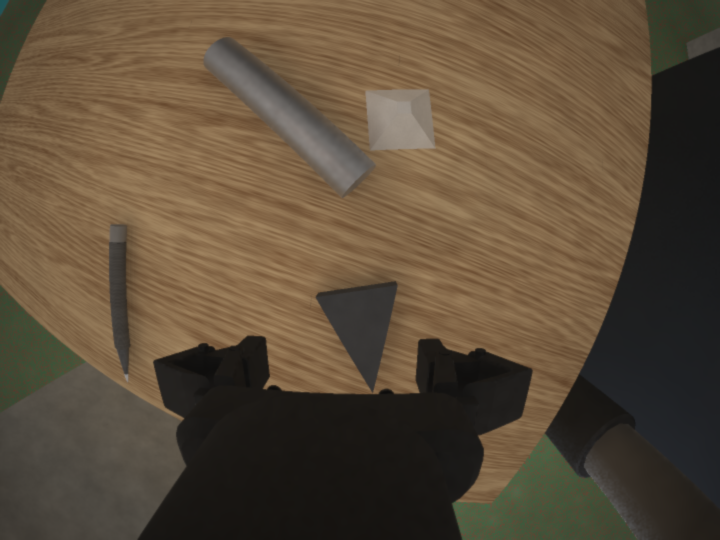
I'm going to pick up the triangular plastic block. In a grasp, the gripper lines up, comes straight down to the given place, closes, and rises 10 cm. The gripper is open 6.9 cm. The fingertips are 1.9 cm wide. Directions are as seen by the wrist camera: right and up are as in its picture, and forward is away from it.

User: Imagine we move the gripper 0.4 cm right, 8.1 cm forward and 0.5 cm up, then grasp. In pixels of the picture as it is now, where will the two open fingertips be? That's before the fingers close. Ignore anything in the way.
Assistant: [305, 320] and [402, 321]

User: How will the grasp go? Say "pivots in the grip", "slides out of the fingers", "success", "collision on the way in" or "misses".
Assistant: success

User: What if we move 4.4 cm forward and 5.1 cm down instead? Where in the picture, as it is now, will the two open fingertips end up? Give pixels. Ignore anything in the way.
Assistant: [292, 413] and [400, 415]

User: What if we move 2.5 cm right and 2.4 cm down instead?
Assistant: [321, 406] and [463, 403]

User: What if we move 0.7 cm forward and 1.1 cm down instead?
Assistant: [273, 375] and [413, 378]

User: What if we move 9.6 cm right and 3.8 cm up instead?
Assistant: [474, 276] and [586, 276]

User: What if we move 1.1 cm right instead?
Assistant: [290, 358] and [439, 359]

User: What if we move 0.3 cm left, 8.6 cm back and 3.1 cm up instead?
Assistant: [138, 320] and [492, 329]

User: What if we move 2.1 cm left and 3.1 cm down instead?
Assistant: [234, 411] and [371, 421]

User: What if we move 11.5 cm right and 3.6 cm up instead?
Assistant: [508, 280] and [608, 279]
